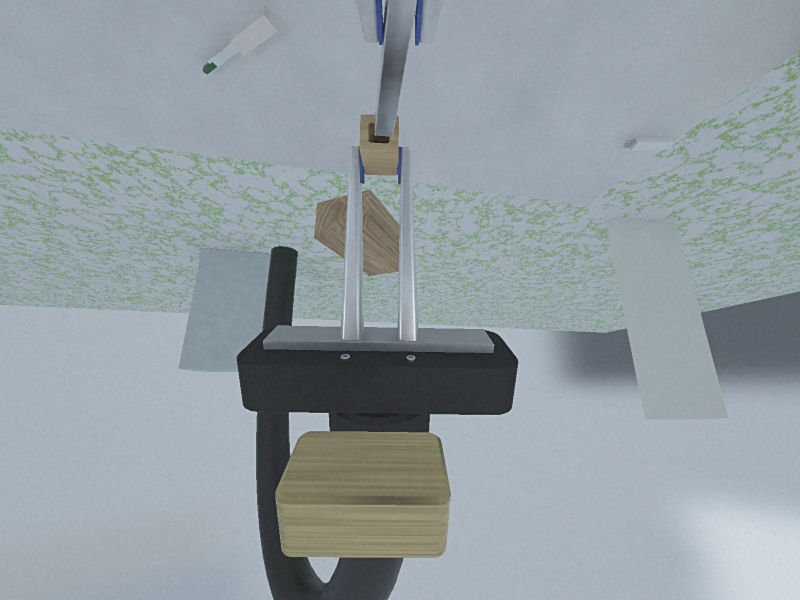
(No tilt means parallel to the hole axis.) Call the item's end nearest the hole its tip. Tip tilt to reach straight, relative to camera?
7.1° away from the camera.

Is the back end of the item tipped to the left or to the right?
right

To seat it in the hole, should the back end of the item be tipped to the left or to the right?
left

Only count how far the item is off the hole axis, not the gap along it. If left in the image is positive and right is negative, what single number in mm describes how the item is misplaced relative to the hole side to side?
-2 mm

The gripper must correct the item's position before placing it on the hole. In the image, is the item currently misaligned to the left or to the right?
To the right

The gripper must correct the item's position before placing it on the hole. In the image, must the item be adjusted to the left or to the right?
To the left
